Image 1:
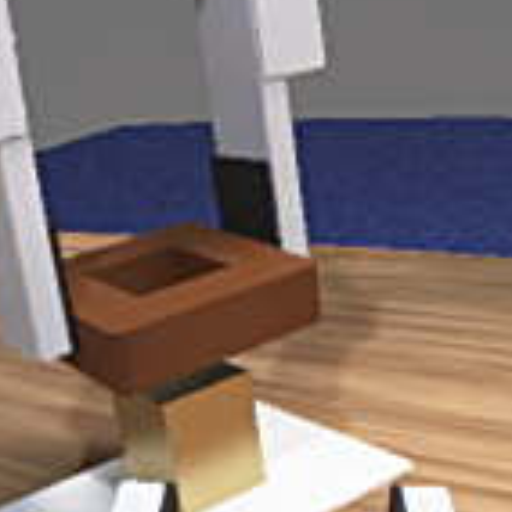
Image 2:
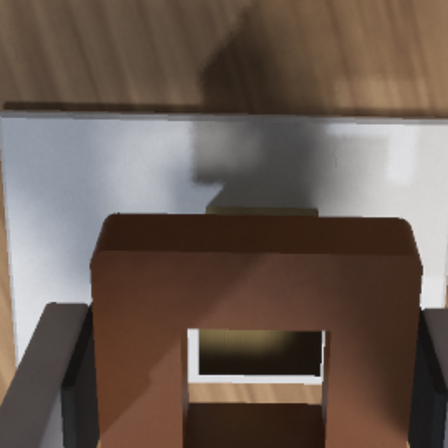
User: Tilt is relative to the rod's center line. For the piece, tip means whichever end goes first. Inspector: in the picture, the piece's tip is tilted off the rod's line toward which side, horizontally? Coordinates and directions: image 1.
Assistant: Left
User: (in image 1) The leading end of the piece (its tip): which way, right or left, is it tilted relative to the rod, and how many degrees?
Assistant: Left, 2°
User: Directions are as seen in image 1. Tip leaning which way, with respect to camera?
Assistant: Away from the camera.
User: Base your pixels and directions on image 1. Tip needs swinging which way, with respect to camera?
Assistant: Toward the camera.
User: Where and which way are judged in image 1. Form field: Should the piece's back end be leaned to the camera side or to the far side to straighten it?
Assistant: The back end should be leaned 4° to the far side.
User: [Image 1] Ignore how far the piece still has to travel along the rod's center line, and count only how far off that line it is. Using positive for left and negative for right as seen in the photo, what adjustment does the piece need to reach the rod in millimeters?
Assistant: -1.2 mm
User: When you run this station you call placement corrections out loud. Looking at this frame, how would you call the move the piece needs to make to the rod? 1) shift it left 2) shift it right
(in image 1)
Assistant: 2
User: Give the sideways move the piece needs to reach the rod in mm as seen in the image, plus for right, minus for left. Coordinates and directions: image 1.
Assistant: +1.2 mm
